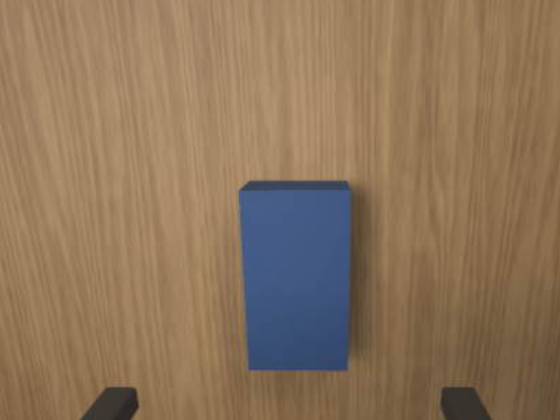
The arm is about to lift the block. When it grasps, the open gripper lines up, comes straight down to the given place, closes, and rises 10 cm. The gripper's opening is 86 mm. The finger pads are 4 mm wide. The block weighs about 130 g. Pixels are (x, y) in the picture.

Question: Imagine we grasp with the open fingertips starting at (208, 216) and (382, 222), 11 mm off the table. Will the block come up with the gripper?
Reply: Yes
